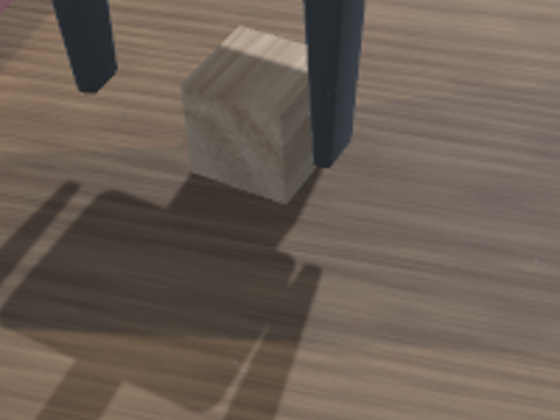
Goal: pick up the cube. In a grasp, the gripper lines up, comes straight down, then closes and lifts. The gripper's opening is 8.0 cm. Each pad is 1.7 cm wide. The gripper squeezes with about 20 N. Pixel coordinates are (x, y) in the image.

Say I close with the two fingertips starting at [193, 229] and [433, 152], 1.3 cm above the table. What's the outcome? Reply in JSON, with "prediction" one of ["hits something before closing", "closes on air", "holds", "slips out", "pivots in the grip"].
{"prediction": "closes on air"}
